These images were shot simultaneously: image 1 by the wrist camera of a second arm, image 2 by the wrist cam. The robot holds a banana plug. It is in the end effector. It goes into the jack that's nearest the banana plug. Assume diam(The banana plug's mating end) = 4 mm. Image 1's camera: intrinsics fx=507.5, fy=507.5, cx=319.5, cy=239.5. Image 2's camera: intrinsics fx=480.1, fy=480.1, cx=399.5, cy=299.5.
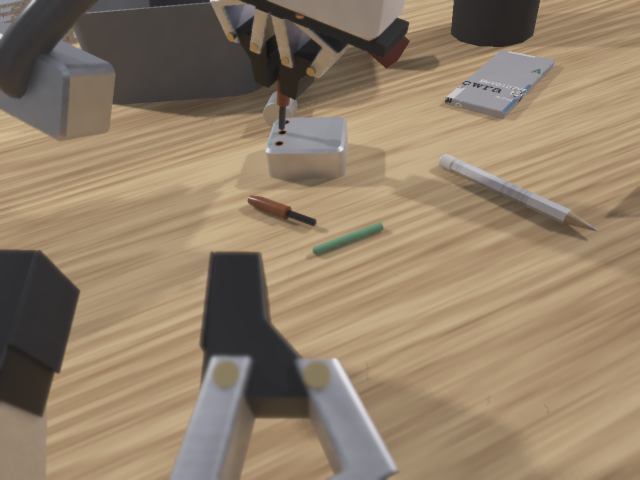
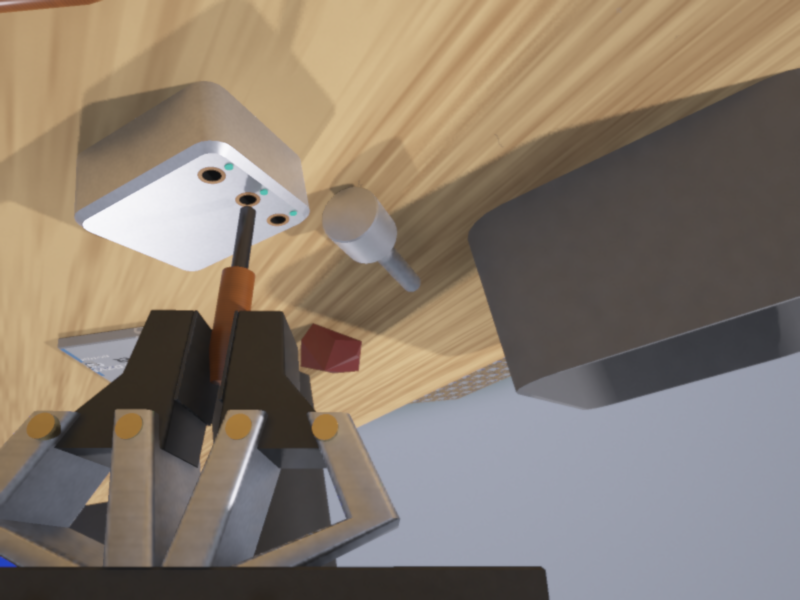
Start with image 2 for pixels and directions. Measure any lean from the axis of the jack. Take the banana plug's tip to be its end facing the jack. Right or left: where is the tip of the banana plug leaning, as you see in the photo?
right

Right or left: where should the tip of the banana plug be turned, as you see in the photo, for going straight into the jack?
left
